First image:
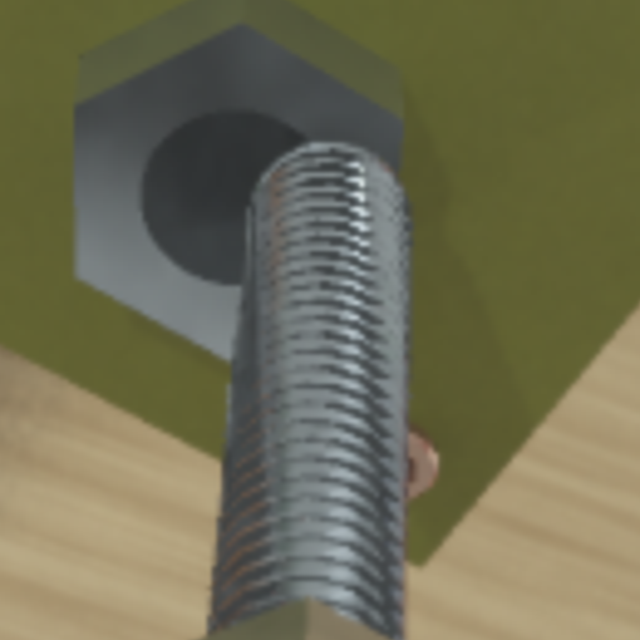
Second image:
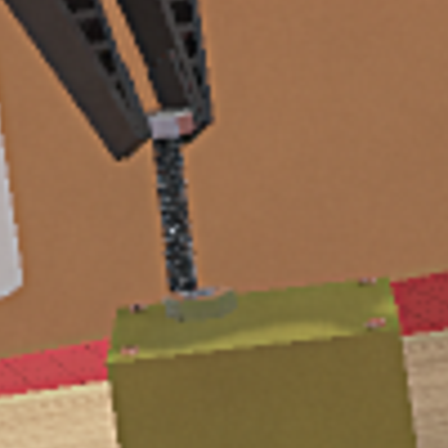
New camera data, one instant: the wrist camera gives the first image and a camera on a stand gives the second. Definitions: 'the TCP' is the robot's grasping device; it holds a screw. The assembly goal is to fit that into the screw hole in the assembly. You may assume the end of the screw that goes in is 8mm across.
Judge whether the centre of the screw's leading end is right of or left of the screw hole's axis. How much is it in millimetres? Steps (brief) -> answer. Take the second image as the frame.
Leading end at [183, 291], screw hole at [199, 292]
Gap along the axis ≈ 1.4 mm
Pushed straight in, it lands at [183, 296]
Its miss has a component of 15.7 px left
Scale that way ≈ 4.0 px/mm
Offset = 15.7 / 4.0 = 3.9 mm
Answer: 3.9 mm left
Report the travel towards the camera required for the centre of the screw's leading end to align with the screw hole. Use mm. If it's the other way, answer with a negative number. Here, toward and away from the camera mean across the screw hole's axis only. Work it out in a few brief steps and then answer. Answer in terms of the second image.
The second image: leading end at [183, 291], screw hole at [199, 292]
The first image: leading end at [330, 214], screw hole at [236, 200]
Let g be the gap along the axis, d the offset away from the second image's camera, and s the offset to the right in the second image
s ≈ -3.9 mm
In the second image it looks 0.9 mm out along the axis: 0.98 g + 0.22 d = 0.9
In the first image it looks 0.5 mm out along the axis: 0.48 g + 0.78 d - 0.4 s = 0.5
Solving: g = 1.4 mm, d = -2.2 mm
Answer: -2.2
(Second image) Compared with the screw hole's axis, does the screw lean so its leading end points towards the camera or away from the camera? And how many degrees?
1° towards
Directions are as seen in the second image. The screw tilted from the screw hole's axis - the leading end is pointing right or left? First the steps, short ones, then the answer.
Leading end at [183, 291]
30 mm back along its center line: [170, 173]
If it were straight, that would be at [166, 173]
The difference has a component of 4.1 px right
At about 4.02 px/mm, that's 4.1 / 4.02 = 1.0 mm
Its back end leans asin(1.0 / 30) = 2° that way, so its leading end points left
Answer: Left
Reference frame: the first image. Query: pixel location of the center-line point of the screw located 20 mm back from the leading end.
[316, 448]
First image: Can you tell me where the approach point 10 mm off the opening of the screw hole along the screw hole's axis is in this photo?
[232, 309]
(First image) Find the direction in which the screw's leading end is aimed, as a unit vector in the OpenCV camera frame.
[0.04, -0.69, 0.72]
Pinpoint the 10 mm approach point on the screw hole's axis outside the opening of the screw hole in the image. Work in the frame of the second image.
[193, 253]
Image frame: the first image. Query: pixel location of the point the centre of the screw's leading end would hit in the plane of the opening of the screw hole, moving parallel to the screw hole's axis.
[329, 199]
